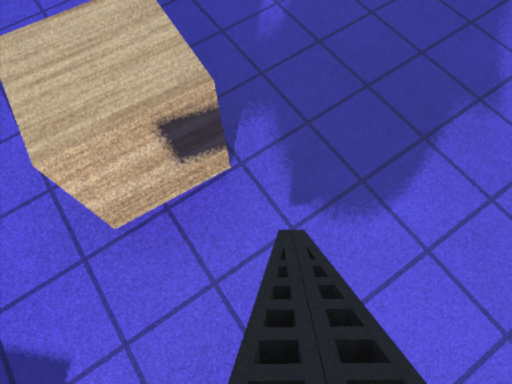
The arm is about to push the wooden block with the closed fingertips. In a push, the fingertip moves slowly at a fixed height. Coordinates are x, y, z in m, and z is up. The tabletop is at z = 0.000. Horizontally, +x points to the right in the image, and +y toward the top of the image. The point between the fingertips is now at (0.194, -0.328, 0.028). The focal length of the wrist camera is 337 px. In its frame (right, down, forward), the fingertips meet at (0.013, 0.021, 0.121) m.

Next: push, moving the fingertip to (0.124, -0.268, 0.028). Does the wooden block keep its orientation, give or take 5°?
Yes.

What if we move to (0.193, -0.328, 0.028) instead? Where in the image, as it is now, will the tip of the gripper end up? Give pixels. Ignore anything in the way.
(288, 251)

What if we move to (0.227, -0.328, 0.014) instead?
(372, 259)
